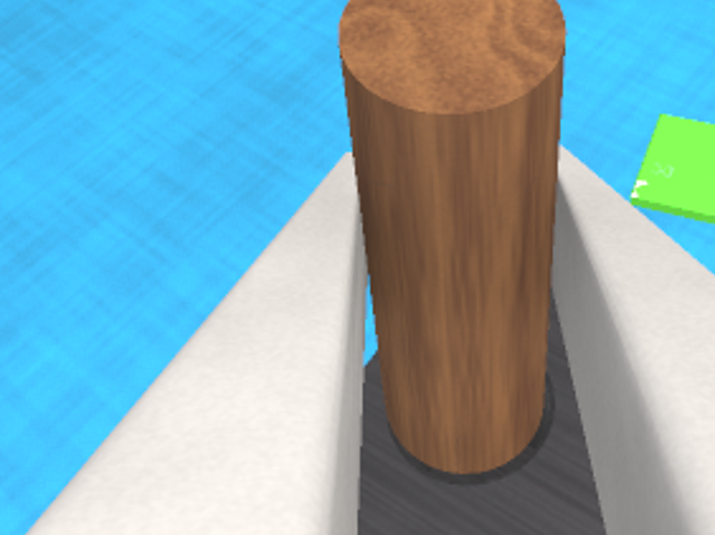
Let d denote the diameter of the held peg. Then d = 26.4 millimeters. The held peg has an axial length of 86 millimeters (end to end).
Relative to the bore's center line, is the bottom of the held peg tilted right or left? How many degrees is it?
5° left
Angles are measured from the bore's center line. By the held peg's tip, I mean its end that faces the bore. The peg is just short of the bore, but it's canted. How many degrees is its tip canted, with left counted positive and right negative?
+5°
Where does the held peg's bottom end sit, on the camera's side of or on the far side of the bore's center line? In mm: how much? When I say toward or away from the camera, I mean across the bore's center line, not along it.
1 mm to the camera's side
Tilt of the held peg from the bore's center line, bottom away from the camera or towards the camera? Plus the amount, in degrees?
4° away
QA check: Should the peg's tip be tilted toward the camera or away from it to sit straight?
The tip should be tilted 4° toward the camera.
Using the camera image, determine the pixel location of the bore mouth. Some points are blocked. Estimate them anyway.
x=470, y=402
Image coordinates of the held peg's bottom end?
x=463, y=394
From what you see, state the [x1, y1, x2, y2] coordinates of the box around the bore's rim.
[392, 334, 548, 479]
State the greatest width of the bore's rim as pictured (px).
158
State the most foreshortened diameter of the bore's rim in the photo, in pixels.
144
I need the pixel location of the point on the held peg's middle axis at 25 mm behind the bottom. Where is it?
x=461, y=312
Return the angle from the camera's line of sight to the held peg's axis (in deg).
28
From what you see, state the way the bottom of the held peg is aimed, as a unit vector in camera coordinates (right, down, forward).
[0.05, 0.75, 0.66]
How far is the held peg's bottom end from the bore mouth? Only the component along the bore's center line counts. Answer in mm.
4 mm
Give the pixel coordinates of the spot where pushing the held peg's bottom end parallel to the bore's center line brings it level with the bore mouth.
x=466, y=407
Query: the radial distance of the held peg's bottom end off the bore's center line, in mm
1
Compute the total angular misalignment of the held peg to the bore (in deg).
7
